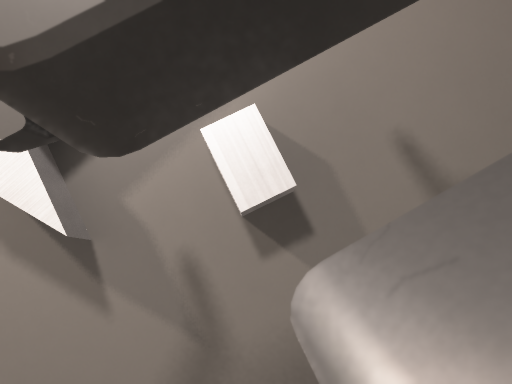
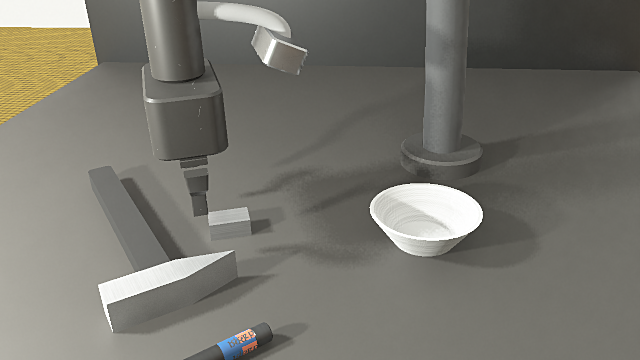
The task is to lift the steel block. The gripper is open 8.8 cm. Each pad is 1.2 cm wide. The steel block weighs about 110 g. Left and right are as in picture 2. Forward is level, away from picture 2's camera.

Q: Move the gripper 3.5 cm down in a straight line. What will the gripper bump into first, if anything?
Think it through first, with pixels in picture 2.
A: Path of the gripper's tip: [195, 188] to [200, 220]
Height above the table: 4.3 cm to 0.9 cm
Nothing is in the way.
Answer: Nothing
